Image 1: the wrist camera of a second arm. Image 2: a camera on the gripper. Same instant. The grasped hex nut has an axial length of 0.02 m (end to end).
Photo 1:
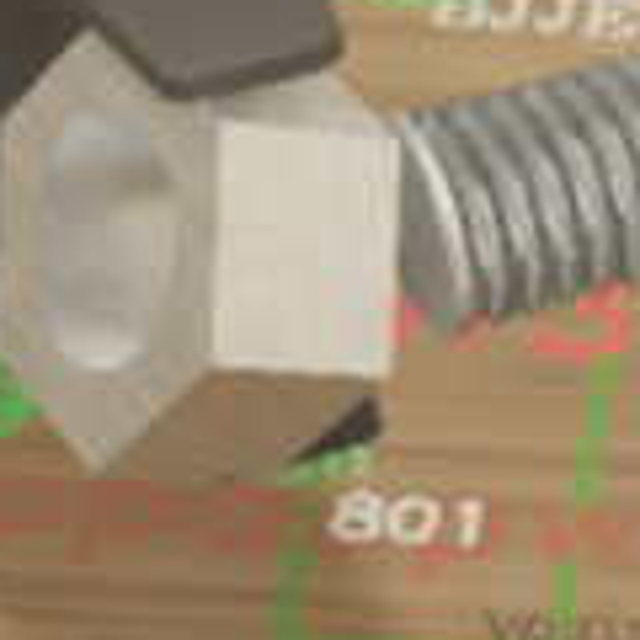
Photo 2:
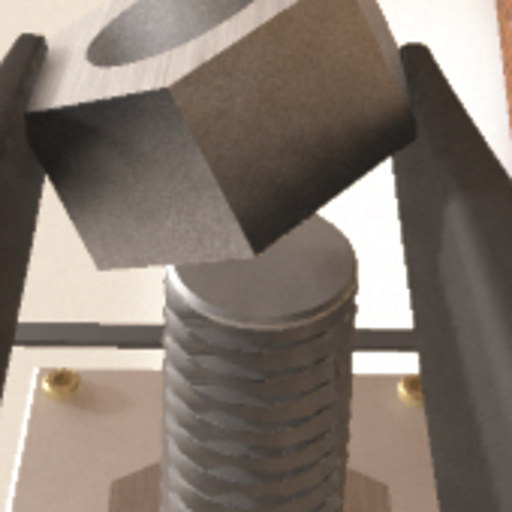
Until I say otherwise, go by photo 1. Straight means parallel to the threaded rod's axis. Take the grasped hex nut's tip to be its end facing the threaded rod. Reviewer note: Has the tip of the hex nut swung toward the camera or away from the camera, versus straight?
The tip has swung 23° away from the camera.

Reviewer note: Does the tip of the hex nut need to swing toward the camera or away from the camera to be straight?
The tip needs to swing 23° toward the camera.

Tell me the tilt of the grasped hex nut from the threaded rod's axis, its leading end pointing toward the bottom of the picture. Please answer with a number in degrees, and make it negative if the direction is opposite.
16

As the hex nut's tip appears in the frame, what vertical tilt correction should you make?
Tip tilted up

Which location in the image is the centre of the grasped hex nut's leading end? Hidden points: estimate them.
(280, 256)

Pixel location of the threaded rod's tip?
(412, 230)

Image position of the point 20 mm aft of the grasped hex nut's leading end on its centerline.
(105, 240)

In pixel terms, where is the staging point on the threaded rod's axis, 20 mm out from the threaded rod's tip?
(223, 281)

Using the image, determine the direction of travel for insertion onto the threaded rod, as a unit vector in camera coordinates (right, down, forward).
[0.88, -0.32, 0.36]

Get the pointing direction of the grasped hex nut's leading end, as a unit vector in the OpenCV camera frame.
[0.70, -0.05, 0.72]

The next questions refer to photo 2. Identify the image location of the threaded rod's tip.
(262, 254)

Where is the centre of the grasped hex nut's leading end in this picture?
(260, 158)

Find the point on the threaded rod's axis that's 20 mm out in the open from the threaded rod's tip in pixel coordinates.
(268, 109)

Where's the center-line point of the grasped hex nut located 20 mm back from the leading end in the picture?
(185, 10)

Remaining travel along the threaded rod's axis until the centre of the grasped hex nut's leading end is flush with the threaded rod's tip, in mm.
13.7 mm

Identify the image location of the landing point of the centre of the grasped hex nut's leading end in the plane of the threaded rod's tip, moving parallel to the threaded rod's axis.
(256, 257)

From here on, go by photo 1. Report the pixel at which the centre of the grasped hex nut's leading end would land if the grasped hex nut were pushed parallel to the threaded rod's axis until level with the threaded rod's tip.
(409, 221)

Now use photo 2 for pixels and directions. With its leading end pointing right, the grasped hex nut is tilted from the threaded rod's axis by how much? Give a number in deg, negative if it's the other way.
27

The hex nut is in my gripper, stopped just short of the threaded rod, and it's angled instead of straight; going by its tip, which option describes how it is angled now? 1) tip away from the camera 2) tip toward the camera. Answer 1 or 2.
2

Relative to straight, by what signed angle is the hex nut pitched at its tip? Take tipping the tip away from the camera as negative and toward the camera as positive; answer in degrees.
+8°
